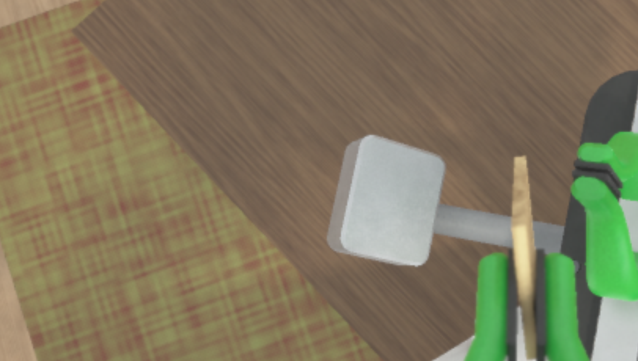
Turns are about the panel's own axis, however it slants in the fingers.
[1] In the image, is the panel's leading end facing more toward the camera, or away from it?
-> away

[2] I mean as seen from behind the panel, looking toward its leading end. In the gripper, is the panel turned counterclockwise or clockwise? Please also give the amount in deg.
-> counterclockwise, 5°

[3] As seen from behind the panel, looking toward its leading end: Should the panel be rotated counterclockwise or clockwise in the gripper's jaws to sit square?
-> clockwise

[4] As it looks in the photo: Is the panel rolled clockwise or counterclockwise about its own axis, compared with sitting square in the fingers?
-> counterclockwise
